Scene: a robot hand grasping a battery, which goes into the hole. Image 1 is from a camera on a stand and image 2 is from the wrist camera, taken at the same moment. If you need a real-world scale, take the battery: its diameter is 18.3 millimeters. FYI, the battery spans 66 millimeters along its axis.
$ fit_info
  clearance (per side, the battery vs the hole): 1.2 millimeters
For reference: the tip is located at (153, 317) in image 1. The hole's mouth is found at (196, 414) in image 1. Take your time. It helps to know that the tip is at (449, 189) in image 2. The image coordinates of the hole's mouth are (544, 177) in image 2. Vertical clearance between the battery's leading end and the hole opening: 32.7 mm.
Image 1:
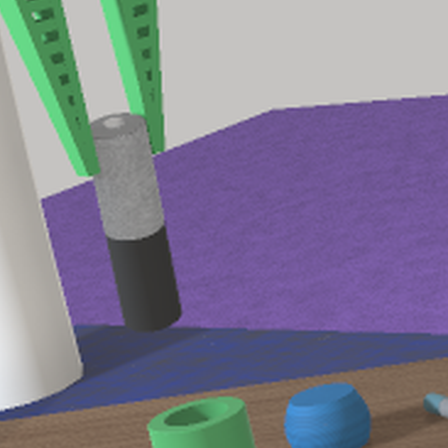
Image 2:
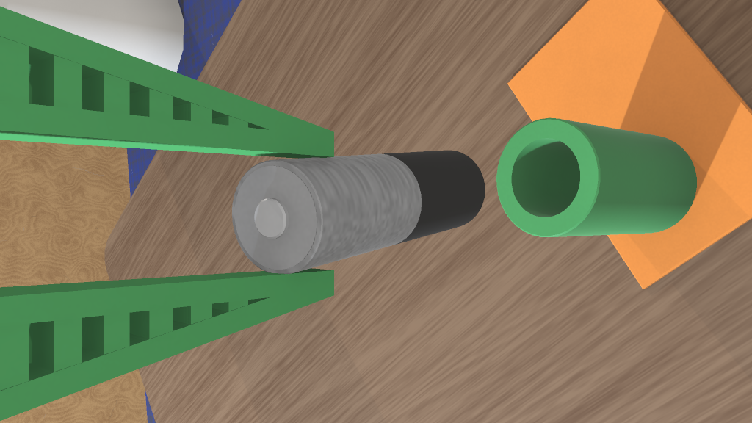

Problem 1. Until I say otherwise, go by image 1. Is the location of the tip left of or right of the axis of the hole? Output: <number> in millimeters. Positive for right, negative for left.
-6
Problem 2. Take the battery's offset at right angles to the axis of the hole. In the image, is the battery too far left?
Yes
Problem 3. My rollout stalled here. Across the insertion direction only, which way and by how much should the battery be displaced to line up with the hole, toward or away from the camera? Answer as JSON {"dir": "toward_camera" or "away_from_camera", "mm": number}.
{"dir": "toward_camera", "mm": 2}
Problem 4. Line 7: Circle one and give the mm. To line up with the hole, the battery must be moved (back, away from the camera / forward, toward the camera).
Forward, toward the camera, 2 mm
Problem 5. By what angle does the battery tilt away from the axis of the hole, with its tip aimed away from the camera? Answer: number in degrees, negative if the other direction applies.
16
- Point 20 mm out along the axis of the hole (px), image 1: (181, 353)
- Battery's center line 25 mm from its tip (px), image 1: (138, 246)
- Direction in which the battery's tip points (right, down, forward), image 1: [0.15, 0.84, 0.52]
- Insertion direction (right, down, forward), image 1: [0.22, 0.94, 0.27]
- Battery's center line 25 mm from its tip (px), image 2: (397, 197)
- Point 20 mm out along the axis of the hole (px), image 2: (499, 174)
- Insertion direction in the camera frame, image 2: [0.72, 0.00, 0.69]
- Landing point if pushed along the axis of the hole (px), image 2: (528, 191)
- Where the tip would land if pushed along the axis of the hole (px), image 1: (178, 416)
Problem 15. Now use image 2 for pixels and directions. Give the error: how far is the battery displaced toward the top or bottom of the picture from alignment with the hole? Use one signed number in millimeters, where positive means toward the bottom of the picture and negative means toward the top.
+4 mm
